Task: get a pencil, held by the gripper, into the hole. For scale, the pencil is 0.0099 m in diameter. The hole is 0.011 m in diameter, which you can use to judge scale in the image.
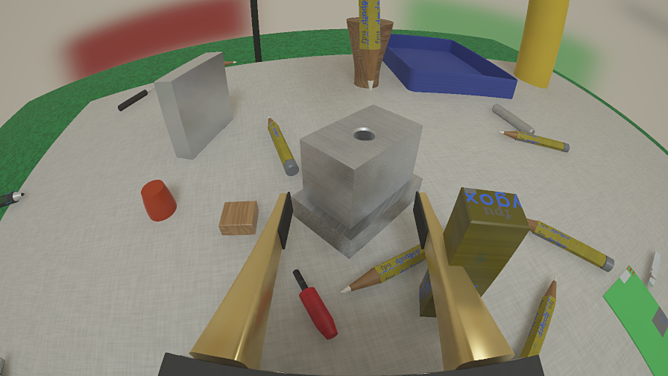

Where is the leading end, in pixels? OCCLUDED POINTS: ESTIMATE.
[370, 90]
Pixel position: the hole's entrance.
[364, 133]
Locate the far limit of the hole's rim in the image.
[364, 128]
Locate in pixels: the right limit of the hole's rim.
[375, 134]
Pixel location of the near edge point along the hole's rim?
[363, 139]
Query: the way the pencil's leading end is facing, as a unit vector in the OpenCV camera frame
[0.04, 0.82, 0.57]
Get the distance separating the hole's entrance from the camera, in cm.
14.9 cm
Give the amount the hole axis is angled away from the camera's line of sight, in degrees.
60 degrees
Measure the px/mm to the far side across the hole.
1.0
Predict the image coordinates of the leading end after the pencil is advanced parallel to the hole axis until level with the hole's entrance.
[367, 133]
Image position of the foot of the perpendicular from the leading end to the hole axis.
[367, 90]
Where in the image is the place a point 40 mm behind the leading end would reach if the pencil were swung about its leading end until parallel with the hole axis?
[376, 5]
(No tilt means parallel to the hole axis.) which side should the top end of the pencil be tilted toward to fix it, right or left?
right
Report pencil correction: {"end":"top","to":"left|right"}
{"end":"top","to":"right"}
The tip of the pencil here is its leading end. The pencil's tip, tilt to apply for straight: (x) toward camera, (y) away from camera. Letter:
y
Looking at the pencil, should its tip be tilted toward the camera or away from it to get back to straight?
away
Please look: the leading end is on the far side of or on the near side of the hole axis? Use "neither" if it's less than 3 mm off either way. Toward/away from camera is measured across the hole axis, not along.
neither
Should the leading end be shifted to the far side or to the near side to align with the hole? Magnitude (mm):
Near side, 1 mm
